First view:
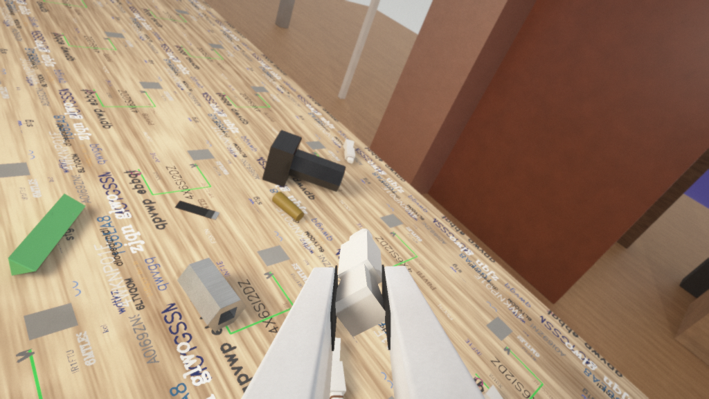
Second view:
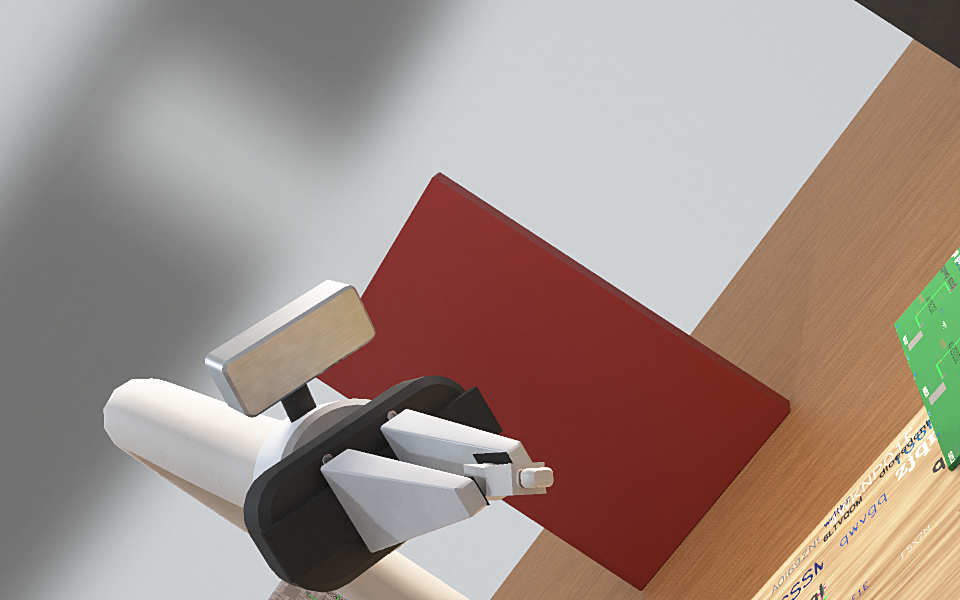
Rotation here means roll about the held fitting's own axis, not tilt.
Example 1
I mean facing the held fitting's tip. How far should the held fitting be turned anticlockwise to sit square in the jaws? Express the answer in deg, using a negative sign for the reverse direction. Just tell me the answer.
31.3
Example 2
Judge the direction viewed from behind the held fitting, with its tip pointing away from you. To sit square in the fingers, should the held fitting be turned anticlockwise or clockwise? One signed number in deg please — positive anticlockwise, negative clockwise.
-31.3
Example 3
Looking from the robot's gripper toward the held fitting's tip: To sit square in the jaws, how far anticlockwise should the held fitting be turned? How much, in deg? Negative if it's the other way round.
-31.3
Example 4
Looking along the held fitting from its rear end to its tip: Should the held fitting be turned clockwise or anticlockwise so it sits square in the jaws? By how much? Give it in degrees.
31.3° clockwise
